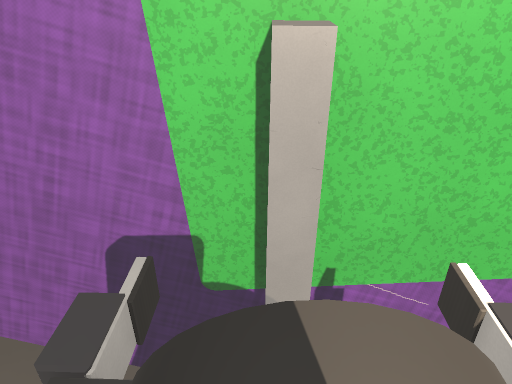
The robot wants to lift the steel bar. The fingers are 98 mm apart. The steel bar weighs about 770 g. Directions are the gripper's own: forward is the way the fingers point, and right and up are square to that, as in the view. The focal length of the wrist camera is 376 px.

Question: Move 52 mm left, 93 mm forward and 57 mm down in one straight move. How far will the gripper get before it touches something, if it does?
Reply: About 82 mm

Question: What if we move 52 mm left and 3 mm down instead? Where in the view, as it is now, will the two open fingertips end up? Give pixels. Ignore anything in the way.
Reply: [12, 279] and [287, 285]

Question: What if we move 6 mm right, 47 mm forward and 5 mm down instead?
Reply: [199, 216] and [413, 219]
